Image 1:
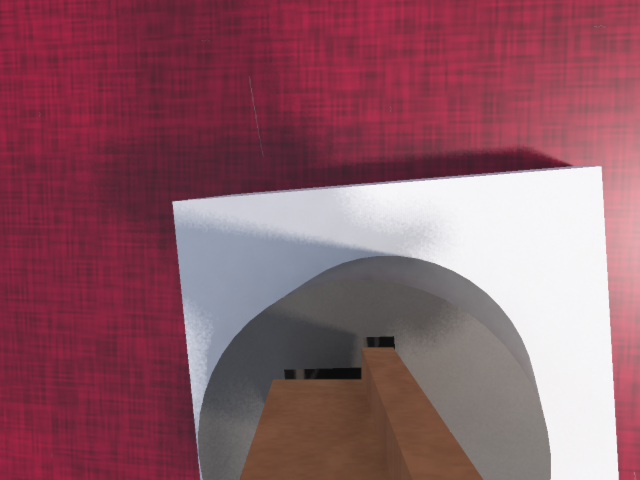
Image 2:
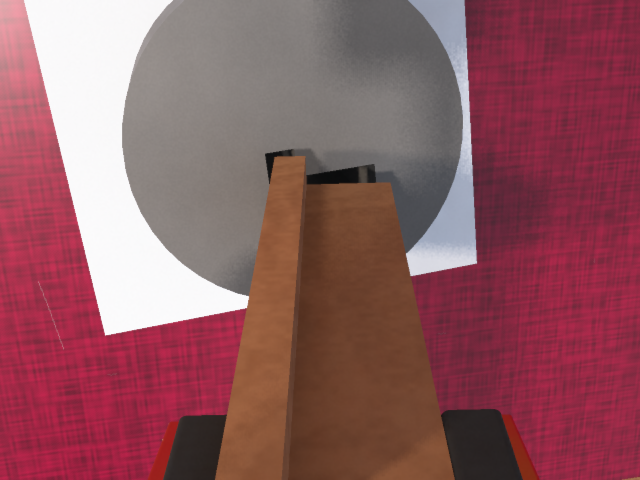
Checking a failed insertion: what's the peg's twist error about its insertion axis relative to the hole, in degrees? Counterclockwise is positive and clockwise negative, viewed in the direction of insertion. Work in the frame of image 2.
-4°

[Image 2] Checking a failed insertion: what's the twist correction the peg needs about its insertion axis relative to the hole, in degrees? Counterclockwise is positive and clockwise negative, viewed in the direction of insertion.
4°

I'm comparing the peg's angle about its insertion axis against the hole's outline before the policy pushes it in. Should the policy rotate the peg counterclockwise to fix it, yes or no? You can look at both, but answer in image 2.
Yes.

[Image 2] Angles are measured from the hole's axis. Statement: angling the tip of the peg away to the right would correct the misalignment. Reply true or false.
false

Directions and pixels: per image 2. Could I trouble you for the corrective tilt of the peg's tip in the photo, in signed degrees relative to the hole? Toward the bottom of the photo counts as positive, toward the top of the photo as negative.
+6°

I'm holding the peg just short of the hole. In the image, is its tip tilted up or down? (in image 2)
Up

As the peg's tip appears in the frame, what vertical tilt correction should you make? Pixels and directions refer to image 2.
Tip tilted down
